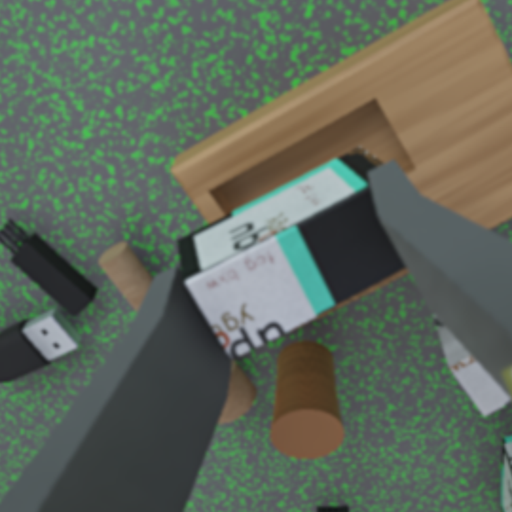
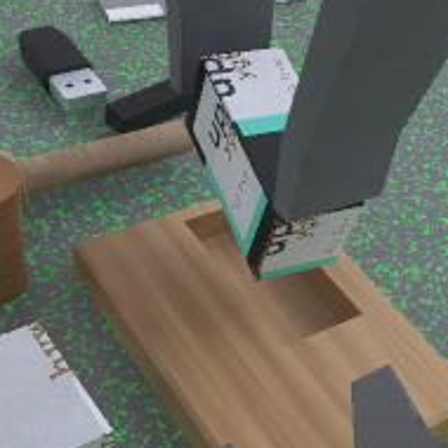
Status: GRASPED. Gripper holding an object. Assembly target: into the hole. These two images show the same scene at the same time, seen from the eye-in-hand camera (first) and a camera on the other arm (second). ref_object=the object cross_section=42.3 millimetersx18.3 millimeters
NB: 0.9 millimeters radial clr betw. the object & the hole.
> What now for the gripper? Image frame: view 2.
Tilt the object's rear end 9° to the left and 12° further from the camera, pivoting on its leading end. Twist it 7° anticlockwise, as seen from its rear end. Shift the object 4.3 mm to the right and 5.3 mm nearer to the camera. Then push it straight in.

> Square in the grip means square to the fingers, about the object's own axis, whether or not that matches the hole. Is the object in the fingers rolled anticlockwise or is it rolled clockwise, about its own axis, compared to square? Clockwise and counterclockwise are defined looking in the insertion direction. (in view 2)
clockwise
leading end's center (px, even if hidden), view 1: [287, 229]
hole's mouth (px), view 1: [312, 180]
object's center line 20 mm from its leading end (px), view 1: [309, 266]
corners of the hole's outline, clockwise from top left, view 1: [207, 191], [375, 97], [416, 169], [254, 255]
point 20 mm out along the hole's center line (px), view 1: [314, 221]
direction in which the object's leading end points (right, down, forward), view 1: [-0.22, -0.17, 0.96]
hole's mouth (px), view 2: [270, 266]
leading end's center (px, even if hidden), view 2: [257, 193]
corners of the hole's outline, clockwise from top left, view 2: [183, 221], [257, 197], [363, 314], [284, 346]
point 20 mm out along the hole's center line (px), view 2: [277, 197]
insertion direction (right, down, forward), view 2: [-0.12, 0.73, 0.67]
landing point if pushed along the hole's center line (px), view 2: [252, 248]
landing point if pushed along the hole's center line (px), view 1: [287, 196]

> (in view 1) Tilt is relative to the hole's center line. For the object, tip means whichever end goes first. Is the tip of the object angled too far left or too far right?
Too far left

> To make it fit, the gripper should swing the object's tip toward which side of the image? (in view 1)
Right
